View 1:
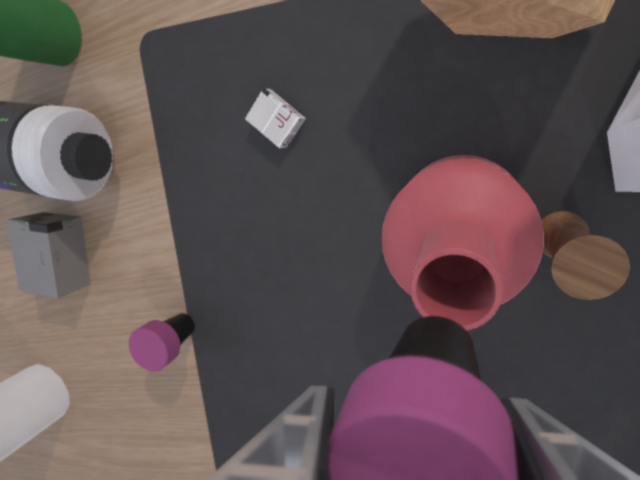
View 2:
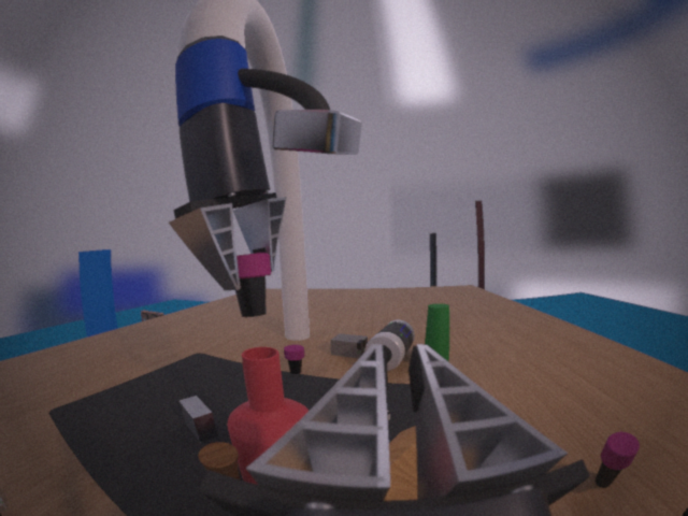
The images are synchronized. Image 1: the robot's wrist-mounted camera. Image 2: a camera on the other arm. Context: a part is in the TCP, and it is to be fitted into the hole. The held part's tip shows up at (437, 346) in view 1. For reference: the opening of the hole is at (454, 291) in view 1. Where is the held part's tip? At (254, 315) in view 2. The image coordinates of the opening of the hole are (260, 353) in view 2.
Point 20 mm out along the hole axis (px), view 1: (452, 318)
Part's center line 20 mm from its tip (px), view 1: (428, 399)
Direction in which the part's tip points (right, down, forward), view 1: [0.34, -0.35, 0.88]
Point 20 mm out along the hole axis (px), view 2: (257, 326)
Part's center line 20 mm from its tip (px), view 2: (250, 287)
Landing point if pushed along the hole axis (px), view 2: (257, 350)
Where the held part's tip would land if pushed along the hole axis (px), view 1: (442, 305)
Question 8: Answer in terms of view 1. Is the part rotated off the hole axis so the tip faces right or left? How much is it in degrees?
1 degree right
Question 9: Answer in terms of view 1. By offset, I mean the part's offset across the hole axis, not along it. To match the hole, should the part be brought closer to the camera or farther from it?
Closer
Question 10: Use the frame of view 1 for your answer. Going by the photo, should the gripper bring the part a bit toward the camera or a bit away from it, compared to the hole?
A bit toward the camera, 5.3 mm.
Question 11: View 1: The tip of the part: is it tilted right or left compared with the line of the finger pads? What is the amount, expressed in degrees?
14 degrees right
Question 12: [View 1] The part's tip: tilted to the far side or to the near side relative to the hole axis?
Near side
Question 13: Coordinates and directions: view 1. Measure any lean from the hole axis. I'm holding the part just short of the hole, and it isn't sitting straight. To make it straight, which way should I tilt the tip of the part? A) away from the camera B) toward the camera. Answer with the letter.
A
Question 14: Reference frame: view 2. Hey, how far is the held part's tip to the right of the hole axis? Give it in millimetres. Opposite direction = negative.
-1.8
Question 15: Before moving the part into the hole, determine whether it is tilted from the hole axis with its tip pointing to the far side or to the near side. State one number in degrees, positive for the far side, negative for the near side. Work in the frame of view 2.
-5
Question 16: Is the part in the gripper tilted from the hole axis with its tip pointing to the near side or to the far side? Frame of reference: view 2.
Near side
